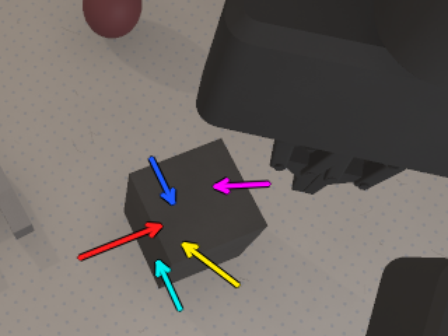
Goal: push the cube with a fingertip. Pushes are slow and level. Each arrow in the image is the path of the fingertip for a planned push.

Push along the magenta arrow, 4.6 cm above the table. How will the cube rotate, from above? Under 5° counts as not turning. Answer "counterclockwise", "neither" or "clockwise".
counterclockwise
